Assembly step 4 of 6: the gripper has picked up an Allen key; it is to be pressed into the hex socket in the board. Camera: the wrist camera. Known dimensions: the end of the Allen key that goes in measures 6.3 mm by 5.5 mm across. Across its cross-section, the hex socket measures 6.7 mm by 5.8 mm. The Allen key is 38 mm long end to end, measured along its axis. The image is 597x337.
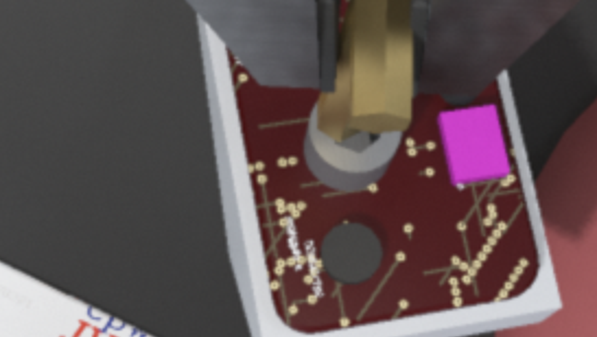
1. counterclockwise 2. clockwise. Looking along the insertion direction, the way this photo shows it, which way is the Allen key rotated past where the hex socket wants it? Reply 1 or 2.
2
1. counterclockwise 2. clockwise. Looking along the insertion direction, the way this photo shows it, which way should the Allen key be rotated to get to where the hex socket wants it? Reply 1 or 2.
1
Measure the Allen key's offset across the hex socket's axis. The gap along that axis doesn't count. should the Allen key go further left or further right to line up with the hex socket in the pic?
further right
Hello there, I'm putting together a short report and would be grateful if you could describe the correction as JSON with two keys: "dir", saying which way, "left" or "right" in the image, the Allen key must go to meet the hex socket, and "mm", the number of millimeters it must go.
{"dir": "right", "mm": 2.2}
